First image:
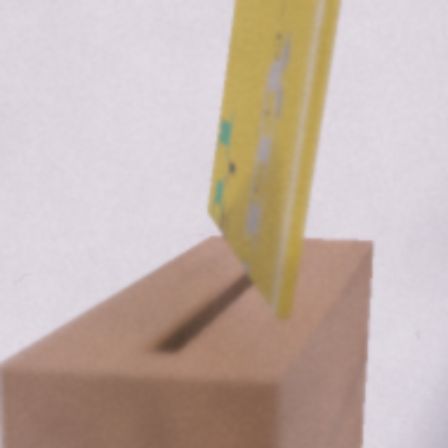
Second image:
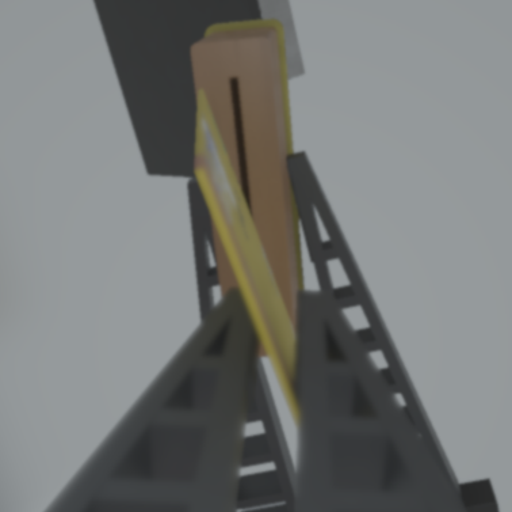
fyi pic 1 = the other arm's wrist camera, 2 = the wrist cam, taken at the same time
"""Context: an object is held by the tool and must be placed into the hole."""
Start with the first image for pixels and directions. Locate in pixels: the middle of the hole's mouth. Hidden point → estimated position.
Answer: (235,287)

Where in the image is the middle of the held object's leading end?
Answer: (239,255)

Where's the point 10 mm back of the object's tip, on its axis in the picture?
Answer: (259,112)

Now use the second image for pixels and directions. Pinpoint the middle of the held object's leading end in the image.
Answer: (247,214)

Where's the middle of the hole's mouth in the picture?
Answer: (247,211)

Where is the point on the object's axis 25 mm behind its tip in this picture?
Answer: (254,246)

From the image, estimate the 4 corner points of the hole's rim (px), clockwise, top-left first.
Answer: (229,81), (237,80), (263,326), (255,326)

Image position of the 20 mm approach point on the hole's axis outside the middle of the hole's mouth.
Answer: (239,238)

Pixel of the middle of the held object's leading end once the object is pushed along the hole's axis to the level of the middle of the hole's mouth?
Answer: (248,211)

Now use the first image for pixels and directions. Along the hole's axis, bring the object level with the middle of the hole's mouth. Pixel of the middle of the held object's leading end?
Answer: (238,287)

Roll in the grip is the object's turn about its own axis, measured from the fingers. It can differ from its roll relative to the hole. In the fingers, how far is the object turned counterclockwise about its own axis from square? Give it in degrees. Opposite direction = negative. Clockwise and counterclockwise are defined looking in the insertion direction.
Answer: 22

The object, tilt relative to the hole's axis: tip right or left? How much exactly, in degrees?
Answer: 7 degrees left

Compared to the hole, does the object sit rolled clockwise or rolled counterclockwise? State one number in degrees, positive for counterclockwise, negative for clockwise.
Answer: 15

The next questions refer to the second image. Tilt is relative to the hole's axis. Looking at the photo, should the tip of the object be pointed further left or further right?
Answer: It should be pointed further right.
